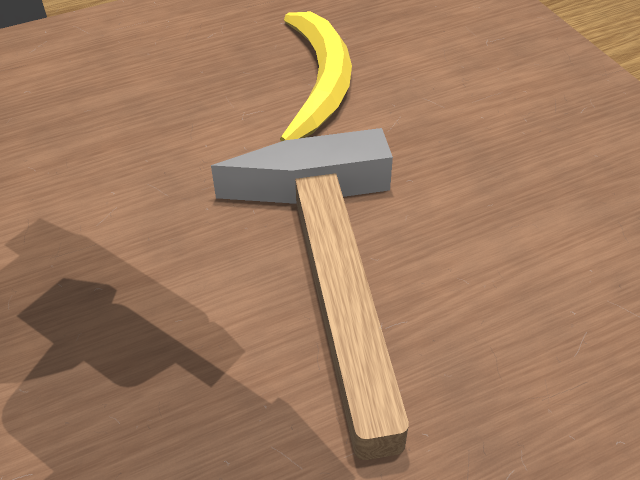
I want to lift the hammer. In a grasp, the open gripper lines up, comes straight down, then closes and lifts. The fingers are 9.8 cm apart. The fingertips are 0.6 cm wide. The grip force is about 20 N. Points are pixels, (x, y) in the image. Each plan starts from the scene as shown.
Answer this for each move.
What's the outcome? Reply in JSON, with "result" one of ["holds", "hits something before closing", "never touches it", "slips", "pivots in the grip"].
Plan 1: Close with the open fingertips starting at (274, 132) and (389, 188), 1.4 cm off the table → {"result": "pivots in the grip"}
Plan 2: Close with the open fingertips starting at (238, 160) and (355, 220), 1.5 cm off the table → {"result": "slips"}
